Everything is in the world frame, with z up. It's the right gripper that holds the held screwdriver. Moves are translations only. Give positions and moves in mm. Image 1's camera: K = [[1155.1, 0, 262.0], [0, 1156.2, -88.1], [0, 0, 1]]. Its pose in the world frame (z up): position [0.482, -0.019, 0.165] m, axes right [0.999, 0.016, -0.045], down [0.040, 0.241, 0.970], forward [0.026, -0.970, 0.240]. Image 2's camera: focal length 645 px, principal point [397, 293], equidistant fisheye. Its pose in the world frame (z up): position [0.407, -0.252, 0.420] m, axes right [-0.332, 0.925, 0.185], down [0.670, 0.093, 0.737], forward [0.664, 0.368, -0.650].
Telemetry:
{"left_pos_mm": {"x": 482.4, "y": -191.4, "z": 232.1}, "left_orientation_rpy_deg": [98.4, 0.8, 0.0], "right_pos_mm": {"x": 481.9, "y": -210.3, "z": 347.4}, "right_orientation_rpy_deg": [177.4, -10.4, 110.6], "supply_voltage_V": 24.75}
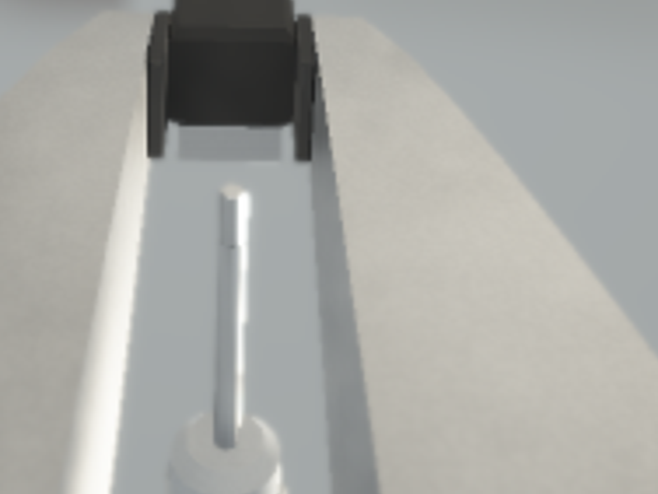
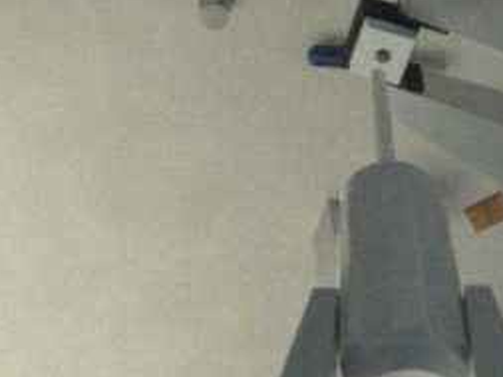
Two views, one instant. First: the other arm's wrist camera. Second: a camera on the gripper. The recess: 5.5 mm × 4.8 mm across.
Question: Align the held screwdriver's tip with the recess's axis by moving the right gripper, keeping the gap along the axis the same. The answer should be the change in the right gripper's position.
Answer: {"x": -0.8, "y": 2.0, "z": 0.3}
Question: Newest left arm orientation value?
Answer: [98.4, 0.8, 0.0]
